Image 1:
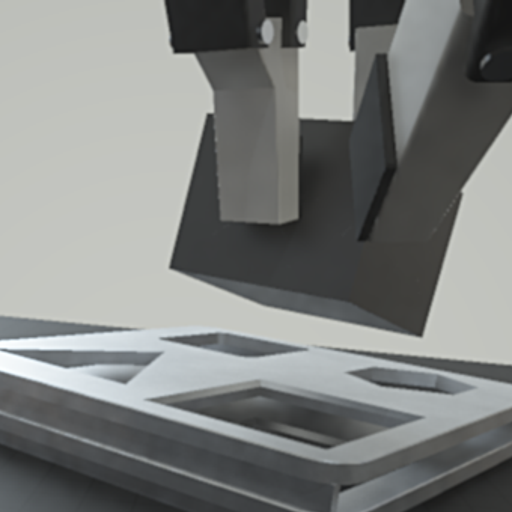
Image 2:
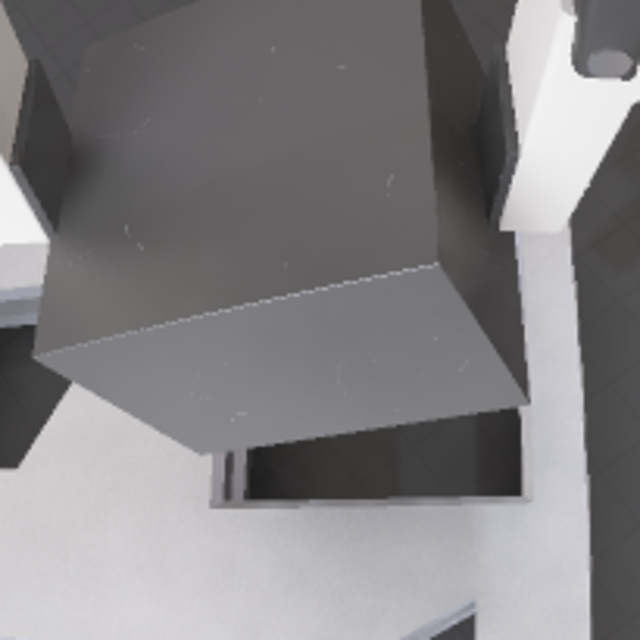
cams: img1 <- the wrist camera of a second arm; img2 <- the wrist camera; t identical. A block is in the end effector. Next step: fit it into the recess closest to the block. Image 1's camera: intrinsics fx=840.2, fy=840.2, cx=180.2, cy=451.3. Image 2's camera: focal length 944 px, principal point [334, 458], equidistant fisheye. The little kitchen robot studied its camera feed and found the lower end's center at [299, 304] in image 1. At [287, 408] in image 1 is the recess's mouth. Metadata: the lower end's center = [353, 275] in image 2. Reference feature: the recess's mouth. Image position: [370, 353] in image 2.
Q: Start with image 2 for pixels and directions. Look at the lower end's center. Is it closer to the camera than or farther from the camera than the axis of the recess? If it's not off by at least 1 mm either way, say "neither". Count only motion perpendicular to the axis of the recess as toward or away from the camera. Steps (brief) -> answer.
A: Image 2: lower end at [353, 275], recess at [370, 353]
Image 1: lower end at [299, 304], recess at [287, 408]
Let g be the gap along the axis, d the offset away from image 2's camera, and s the offset to the right in image 2
s ≈ 2.2 mm
In image 2 it looks 13.1 mm out along the axis: 0.42 g + 0.91 d - 0.01 s = 13.1
In image 1 it looks 30.0 mm out along the axis: 0.98 g - 0.04 d - 0.21 s = 30.0
Solving: g = 31.1 mm, d = 0.1 mm
Final answer: neither
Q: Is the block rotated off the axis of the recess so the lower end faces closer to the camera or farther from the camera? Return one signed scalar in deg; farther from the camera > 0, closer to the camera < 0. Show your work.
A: Lower end at [353, 275]
30 mm back along its center line: [270, 179]
If it were straight, that would be at [315, 176]
The difference has a component of 17.1 px farther from the camera
At about 5.69 px/mm, that's 17.1 / 5.69 = 3.0 mm
Its tail end leans asin(3.0 / 30) = 6° that way, so its lower end points closer to the camera
Final answer: -6
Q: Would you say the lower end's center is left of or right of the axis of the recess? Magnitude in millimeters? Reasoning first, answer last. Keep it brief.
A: Lower end at [353, 275], recess at [370, 353]
Gap along the axis ≈ 31.2 mm
Pushed straight in, it lands at [380, 349]
Its miss has a component of 11.1 px right
Scale that way ≈ 5.1 px/mm
Offset = 11.1 / 5.1 = 2.2 mm
Final answer: Right, 2.2 mm
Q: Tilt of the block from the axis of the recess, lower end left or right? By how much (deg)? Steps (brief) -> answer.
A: Lower end at [353, 275]
30 mm back along its center line: [270, 179]
If it were straight, that would be at [315, 176]
The difference has a component of 43.8 px left
At about 7.17 px/mm, that's 43.8 / 7.17 = 6.1 mm
Its tail end leans asin(6.1 / 30) = 12° that way, so its lower end points right
Final answer: Right, 12 degrees
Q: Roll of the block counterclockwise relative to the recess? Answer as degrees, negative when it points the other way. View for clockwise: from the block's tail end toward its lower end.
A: +2
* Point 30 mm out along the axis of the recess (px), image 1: [300, 308]
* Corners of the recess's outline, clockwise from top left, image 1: [151, 400], [261, 380], [418, 416], [323, 446]
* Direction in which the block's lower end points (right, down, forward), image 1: [-0.25, 0.96, 0.11]
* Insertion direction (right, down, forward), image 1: [-0.09, 0.96, 0.28]
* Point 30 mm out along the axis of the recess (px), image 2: [342, 283]
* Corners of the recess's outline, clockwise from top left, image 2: [238, 236], [511, 218], [523, 492], [219, 499]
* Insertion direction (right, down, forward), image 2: [0.19, 0.29, 0.94]
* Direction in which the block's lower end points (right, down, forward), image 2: [0.41, 0.30, 0.86]
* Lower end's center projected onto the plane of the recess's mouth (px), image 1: [286, 409]
